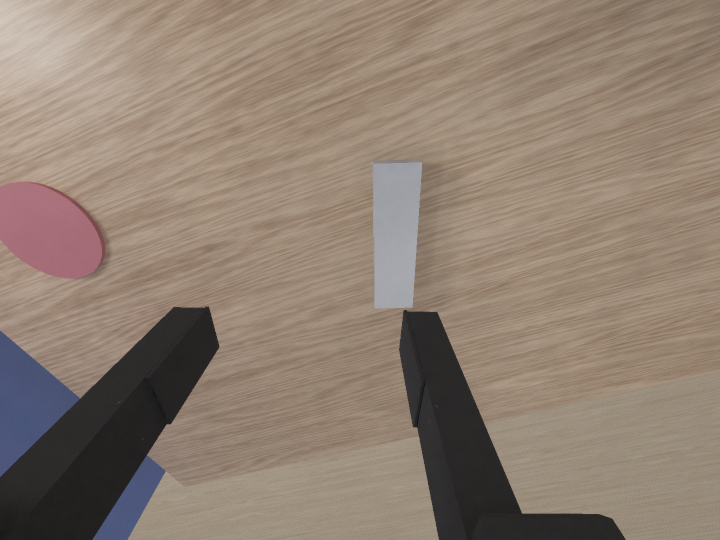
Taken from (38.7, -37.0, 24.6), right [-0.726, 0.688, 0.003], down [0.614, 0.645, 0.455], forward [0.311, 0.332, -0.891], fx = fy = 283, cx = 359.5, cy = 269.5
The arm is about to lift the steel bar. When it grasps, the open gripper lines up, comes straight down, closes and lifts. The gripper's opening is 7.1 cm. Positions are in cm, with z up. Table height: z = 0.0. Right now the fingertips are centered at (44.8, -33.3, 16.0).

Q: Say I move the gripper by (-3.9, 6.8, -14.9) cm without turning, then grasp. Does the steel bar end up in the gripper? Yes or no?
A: No

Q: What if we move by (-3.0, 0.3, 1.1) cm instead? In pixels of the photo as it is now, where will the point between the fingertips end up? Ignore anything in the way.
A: (372, 305)

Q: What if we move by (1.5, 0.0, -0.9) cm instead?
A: (287, 335)

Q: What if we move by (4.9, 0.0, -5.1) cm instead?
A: (267, 318)

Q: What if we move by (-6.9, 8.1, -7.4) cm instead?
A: (495, 268)
